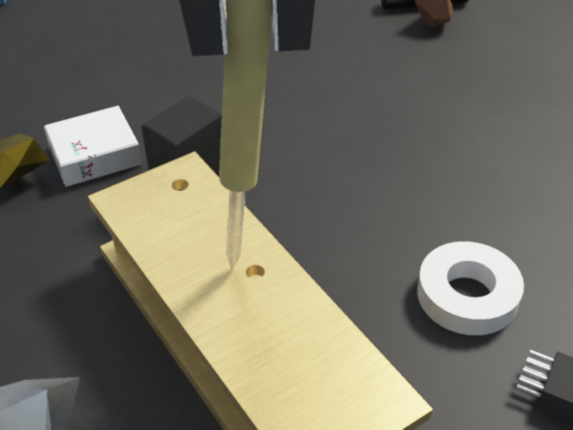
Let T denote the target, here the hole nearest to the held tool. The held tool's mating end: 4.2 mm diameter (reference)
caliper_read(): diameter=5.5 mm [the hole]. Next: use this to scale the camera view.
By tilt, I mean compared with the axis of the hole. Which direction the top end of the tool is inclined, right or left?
It is inclined to the right.

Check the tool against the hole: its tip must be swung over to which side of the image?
Right

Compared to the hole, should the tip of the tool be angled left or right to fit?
Right.

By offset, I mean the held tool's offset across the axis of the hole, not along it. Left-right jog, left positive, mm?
-6.4 mm

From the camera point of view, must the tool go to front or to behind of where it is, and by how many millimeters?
To front, 1.5 mm

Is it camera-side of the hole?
No.

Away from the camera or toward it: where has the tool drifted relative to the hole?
Away from it
